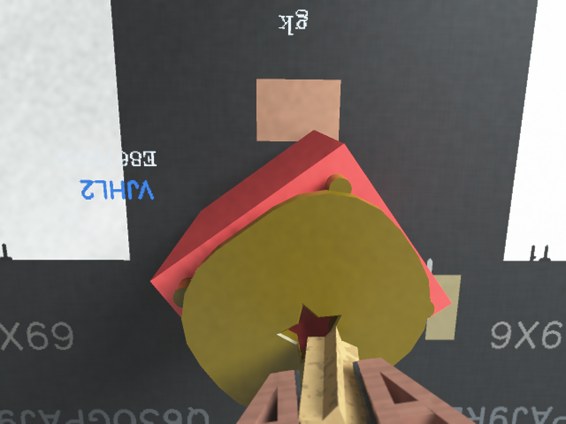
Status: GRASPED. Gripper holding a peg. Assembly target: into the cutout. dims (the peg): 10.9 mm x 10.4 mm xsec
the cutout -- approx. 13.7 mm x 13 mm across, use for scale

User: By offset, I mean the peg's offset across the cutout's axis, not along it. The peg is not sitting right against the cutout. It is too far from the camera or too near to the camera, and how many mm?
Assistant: Too far from the camera, by 2.4 mm.
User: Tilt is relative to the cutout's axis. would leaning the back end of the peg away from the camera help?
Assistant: yes
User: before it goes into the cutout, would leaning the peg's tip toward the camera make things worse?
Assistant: no
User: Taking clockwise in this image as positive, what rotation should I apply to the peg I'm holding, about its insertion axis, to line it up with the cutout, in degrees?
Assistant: -27°
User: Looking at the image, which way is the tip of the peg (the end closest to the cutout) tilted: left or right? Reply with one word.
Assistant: right
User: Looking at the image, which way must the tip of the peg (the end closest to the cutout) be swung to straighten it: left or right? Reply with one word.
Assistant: left
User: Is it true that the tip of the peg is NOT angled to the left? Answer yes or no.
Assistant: yes
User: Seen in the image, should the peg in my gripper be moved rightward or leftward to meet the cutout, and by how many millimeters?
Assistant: Leftward, 3.3 mm
